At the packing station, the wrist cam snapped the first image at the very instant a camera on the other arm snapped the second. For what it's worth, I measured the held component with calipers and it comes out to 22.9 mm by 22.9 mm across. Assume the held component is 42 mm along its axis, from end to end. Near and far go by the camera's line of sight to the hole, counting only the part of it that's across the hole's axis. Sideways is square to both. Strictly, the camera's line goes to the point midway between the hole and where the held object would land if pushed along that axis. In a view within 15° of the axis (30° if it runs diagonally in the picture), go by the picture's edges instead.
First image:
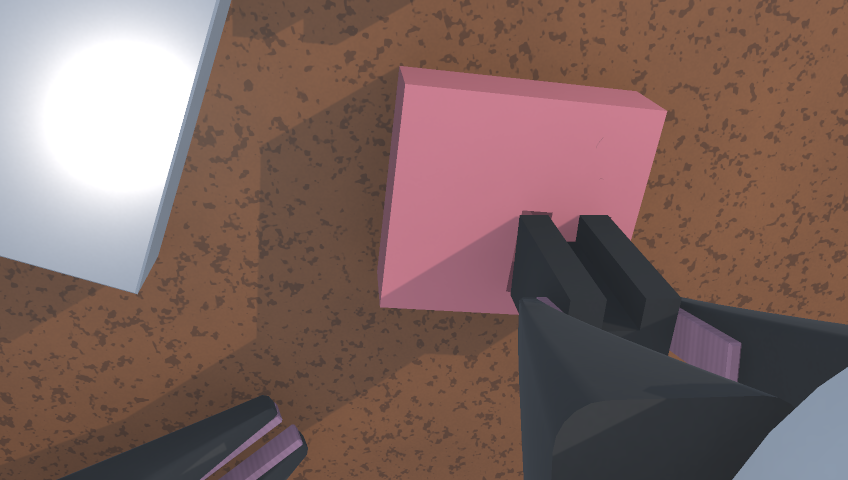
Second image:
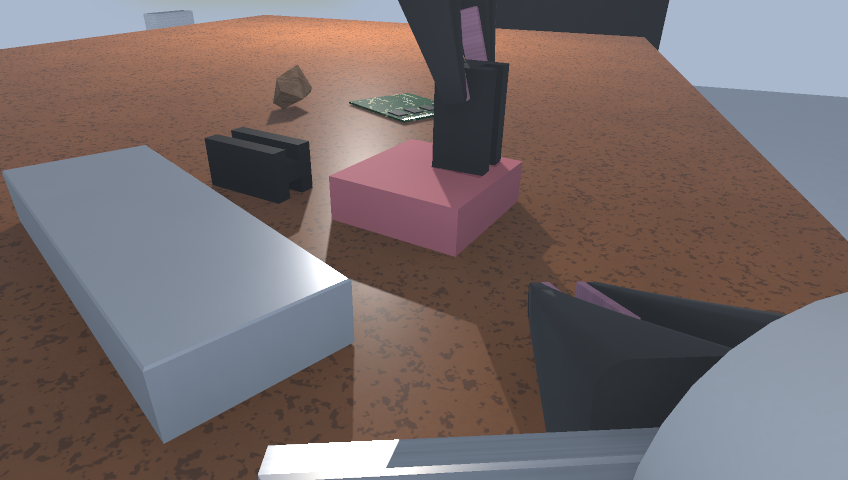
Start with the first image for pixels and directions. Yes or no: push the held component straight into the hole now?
No. Turn the held component 4° clockwise, as seen from its tail end. Then slide it straight in.
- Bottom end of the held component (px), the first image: (558, 255)
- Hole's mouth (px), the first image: (557, 255)
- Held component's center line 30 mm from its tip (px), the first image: (597, 317)
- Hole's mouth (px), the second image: (467, 164)
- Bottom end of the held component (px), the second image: (467, 163)
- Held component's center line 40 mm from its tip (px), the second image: (472, 68)
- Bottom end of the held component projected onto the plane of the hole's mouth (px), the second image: (467, 164)
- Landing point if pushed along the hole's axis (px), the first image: (557, 255)
